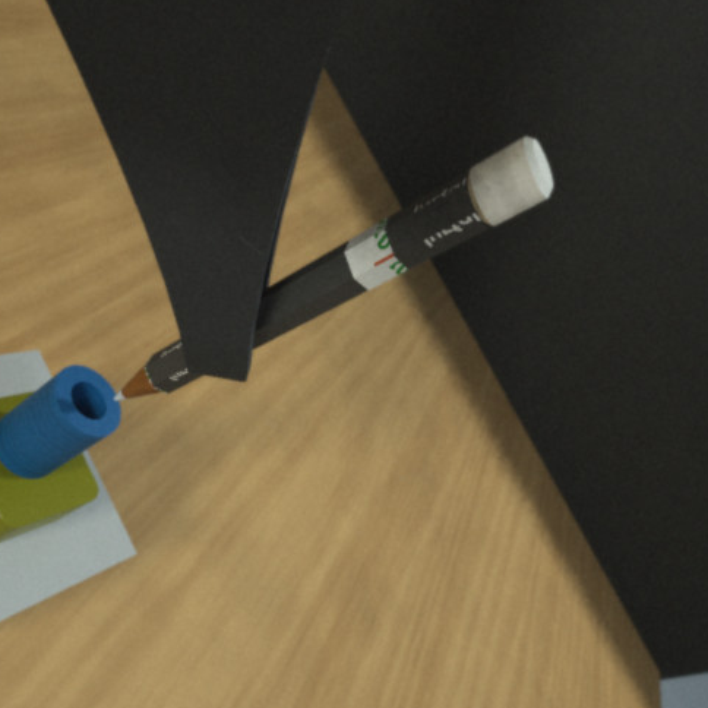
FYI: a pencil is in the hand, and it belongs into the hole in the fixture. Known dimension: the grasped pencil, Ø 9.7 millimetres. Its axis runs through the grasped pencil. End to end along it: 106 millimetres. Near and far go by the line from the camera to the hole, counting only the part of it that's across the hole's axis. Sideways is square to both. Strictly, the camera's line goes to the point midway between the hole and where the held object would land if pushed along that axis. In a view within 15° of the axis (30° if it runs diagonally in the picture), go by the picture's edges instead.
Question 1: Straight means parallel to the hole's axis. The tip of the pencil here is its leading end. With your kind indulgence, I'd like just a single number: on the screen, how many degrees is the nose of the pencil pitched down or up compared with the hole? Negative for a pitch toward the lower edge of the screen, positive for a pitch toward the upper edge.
+4°
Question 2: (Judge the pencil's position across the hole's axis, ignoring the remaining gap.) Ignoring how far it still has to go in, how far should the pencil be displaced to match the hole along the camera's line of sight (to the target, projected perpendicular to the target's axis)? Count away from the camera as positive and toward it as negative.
-1.3 mm
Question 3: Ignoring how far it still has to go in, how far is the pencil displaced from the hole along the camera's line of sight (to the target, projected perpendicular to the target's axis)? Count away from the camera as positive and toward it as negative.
+1.3 mm
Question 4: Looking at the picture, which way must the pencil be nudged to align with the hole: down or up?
Up
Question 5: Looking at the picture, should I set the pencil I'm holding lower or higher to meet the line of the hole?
higher
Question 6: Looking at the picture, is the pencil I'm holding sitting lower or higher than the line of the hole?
lower
